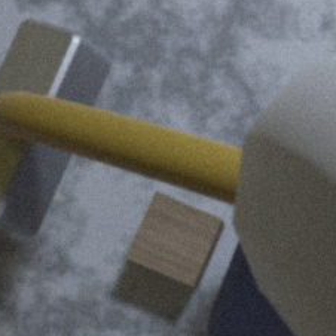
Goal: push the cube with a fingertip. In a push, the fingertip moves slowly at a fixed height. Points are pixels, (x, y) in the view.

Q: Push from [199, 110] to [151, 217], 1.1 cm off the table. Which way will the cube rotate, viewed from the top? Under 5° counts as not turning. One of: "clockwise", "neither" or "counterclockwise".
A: counterclockwise
